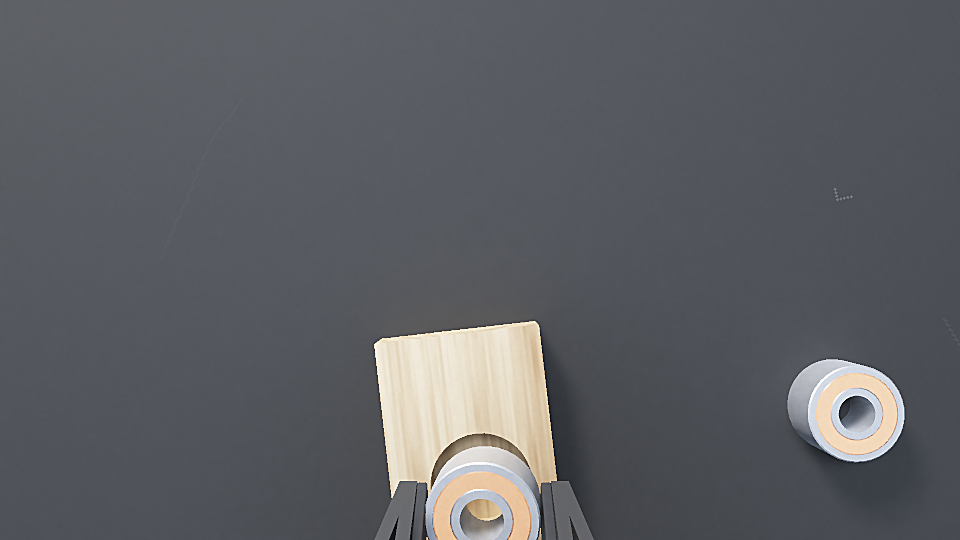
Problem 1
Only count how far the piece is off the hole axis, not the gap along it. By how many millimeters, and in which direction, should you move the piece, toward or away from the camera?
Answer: 1 mm away from the camera
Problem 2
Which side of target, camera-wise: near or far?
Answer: Near.
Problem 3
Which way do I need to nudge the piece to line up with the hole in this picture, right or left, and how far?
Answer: Left, 1 mm
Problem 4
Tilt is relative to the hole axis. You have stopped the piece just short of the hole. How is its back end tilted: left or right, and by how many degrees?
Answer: Left, 5°
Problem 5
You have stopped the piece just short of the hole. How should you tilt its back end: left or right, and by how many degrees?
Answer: Right, 5°
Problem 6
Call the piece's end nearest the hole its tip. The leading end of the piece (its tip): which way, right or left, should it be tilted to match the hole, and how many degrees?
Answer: Left, 5°
